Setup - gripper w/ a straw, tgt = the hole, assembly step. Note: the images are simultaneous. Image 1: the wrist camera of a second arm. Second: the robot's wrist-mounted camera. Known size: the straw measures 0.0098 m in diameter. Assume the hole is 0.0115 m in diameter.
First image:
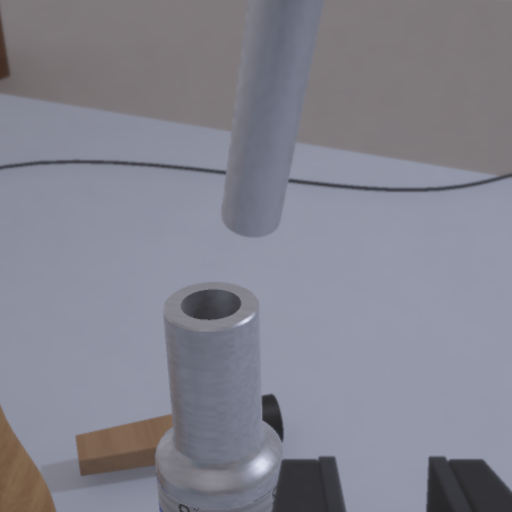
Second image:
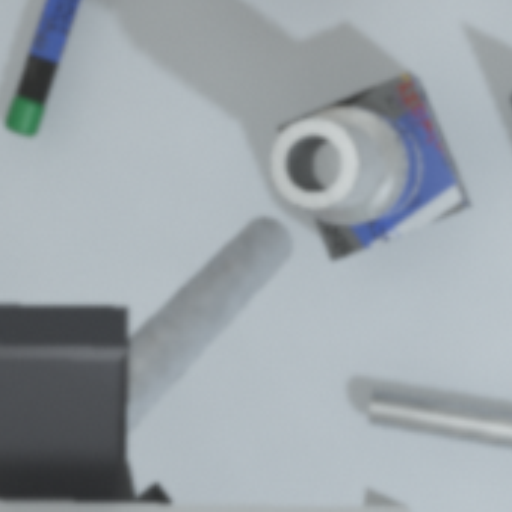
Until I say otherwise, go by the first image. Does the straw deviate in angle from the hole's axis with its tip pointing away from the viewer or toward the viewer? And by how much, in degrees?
away, 20°
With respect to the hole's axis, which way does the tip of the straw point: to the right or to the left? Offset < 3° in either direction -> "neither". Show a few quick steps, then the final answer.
Tip at (250, 216)
30 mm back along its center line: (276, 60)
If it were straight, that would be at (245, 30)
The difference has a component of 26.9 px to the right
At about 7.03 px/mm, that's 26.9 / 7.03 = 3.8 mm
Its rear end leans asin(3.8 / 30) = 7° that way, so its tip points to the left
=> left
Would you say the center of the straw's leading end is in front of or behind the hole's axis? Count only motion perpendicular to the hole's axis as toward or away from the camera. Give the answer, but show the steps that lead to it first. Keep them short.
Tip at (250, 216), hole at (211, 304)
Gap along the axis ≈ 23.7 mm
Pushed straight in, it lands at (254, 338)
Its miss has a component of 36.5 px toward the viewer
Scale that way ≈ 2.87 px/mm
Offset = 36.5 / 2.87 = 12.7 mm
=> in front
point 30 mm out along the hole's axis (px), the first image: (202, 154)
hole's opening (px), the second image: (313, 163)
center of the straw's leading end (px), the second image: (267, 242)
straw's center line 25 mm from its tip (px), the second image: (213, 298)
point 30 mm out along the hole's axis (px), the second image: (282, 162)
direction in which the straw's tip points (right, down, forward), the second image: [0.46, -0.46, 0.76]
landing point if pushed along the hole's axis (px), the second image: (293, 236)
